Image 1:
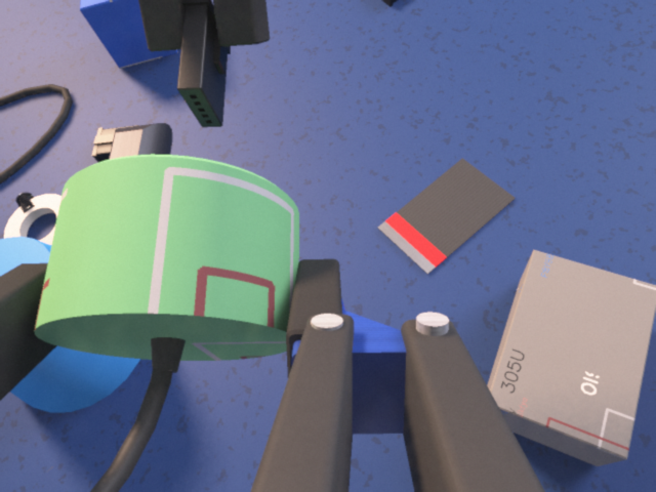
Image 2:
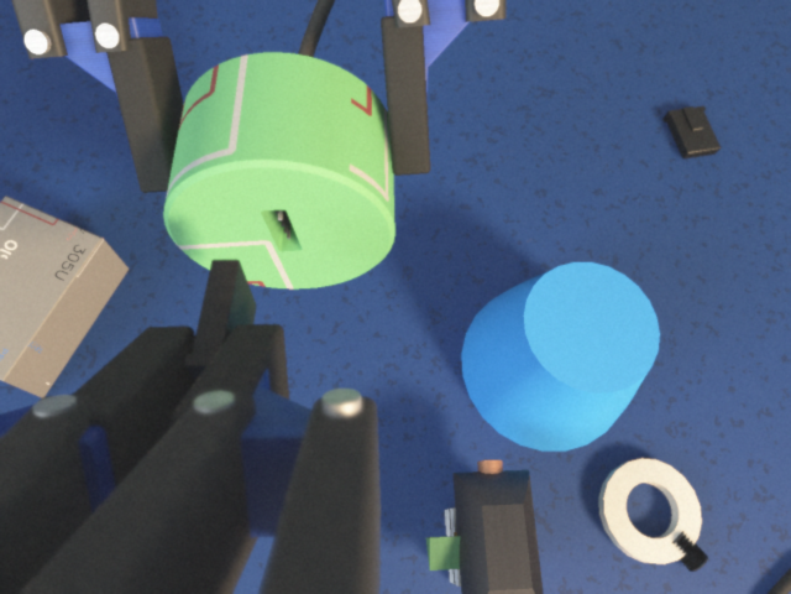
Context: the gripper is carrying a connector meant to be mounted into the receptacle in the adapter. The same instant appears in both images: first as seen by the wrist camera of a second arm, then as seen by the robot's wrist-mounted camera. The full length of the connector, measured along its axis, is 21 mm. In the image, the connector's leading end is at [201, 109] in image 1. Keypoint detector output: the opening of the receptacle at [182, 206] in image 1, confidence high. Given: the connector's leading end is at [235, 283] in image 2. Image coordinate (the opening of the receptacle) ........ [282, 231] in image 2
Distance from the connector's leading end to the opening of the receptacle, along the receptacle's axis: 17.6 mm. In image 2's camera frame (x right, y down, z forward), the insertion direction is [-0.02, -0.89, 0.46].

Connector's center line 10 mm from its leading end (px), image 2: [227, 329]
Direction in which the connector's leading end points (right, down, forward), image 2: [0.01, -0.84, 0.55]
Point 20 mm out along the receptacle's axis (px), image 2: [275, 316]
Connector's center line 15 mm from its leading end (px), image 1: [206, 48]
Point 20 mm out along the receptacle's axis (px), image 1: [190, 128]
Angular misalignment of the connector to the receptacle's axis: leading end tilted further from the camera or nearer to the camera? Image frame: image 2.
Further
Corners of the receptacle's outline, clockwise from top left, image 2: [259, 210], [285, 209], [302, 250], [279, 251]
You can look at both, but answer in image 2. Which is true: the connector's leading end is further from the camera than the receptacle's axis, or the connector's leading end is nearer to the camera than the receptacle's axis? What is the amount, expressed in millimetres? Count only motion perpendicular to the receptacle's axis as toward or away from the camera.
Nearer, 8 mm
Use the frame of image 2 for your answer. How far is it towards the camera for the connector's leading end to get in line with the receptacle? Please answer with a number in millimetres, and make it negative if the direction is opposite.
-8
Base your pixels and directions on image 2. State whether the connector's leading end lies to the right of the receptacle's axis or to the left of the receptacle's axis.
Left
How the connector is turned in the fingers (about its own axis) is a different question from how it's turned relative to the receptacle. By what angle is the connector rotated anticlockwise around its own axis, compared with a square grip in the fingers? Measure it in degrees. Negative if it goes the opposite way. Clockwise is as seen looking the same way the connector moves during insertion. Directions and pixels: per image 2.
0
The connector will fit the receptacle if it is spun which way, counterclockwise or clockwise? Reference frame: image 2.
counterclockwise
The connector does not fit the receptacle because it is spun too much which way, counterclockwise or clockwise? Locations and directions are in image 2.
clockwise
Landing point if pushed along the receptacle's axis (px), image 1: [194, 184]
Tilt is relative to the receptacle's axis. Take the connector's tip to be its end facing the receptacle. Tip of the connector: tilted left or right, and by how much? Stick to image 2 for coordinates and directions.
Right by 3°
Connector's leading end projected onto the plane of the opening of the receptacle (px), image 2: [244, 205]
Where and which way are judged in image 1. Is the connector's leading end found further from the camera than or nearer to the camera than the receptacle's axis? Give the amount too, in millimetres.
Nearer, 11 mm
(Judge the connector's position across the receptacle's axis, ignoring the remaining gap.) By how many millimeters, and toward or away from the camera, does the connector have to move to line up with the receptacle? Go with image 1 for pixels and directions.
11 mm away from the camera.
